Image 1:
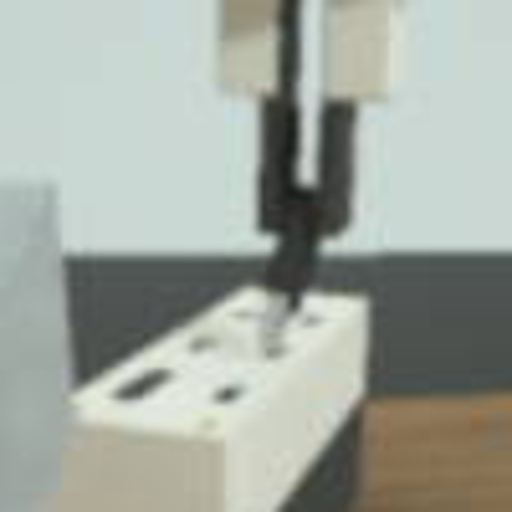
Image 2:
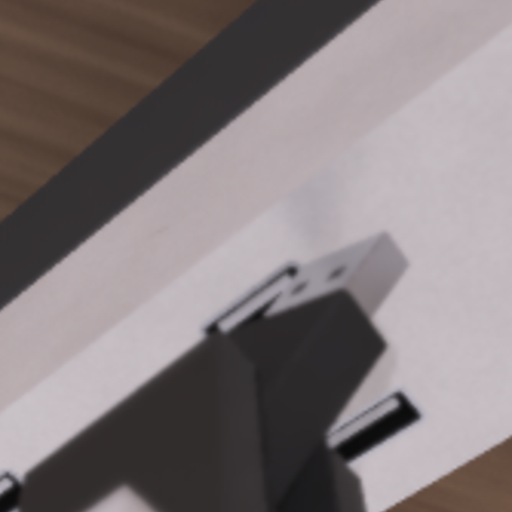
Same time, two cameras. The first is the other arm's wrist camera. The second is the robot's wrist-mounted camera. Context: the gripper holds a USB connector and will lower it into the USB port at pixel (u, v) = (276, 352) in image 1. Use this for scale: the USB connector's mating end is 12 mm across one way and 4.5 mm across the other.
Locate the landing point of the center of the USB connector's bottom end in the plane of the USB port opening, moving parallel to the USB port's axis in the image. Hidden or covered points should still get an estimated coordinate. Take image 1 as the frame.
(265, 363)
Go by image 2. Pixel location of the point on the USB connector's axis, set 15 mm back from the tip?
(286, 357)
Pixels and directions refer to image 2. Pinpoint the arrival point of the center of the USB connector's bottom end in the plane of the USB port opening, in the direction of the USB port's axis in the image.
(352, 243)
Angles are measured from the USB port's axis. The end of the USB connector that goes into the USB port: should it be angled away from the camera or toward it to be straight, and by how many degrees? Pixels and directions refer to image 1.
Away from the camera, 29.9°
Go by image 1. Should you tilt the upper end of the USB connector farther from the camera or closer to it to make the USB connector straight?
closer
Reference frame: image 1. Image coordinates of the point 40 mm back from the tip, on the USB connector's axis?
(311, 204)
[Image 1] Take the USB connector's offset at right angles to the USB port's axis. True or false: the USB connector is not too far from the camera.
True
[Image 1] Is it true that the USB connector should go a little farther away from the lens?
Yes
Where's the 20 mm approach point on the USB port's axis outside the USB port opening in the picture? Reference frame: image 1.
(279, 276)
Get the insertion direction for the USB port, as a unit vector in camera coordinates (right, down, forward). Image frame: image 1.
[-0.04, 0.99, 0.11]
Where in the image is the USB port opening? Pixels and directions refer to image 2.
(260, 312)
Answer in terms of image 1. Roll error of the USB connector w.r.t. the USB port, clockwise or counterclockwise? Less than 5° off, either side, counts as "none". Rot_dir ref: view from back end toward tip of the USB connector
none
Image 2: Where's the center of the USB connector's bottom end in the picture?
(356, 263)
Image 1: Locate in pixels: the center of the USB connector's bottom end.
(266, 345)
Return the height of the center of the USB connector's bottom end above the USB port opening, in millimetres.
4.7 mm
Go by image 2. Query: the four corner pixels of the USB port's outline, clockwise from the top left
(202, 329), (292, 263), (319, 295), (229, 359)
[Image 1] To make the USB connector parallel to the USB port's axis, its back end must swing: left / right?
left
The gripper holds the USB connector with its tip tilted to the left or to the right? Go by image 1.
The tip is tilted to the left.
